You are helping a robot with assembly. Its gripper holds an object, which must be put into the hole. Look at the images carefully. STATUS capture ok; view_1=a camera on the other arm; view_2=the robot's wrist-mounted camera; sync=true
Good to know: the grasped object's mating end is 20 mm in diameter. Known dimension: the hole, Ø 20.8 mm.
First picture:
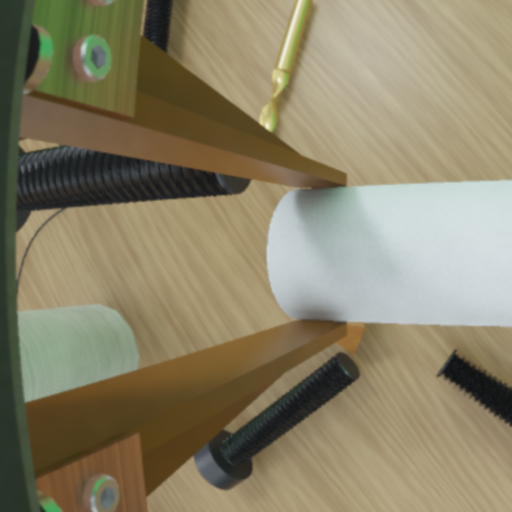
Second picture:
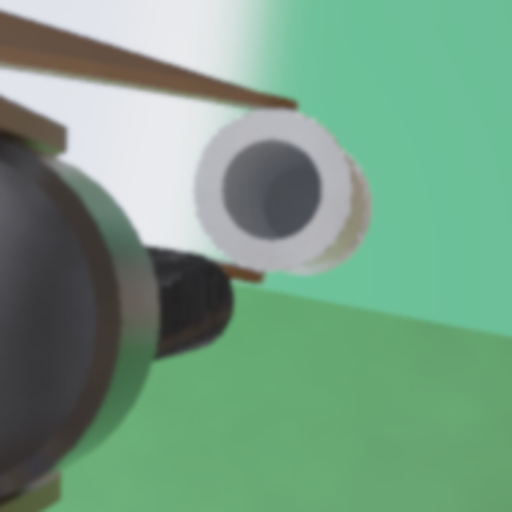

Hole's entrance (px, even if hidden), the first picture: [298, 254]
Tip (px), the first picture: [237, 156]
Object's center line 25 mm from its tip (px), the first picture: [160, 164]
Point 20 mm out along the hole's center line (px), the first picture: [233, 254]
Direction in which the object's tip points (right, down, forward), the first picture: [0.95, -0.03, -0.30]
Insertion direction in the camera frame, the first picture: [0.94, -0.01, -0.33]
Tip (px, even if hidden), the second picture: [187, 300]
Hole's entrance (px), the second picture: [271, 189]
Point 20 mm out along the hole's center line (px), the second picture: [259, 183]
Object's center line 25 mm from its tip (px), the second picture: [158, 302]
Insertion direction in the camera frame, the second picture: [0.25, -0.01, 0.97]
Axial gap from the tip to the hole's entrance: 12.0 mm
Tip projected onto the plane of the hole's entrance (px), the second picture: [198, 298]
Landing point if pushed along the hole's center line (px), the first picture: [278, 152]

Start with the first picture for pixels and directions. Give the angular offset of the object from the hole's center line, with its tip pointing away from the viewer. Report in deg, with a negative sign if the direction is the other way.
2

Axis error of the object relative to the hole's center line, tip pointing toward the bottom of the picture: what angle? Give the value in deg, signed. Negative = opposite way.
-1

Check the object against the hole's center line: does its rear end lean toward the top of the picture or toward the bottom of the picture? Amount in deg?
1° down

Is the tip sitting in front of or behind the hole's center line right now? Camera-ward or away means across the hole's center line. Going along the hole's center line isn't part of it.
In front

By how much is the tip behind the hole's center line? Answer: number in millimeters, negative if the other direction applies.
-8.7
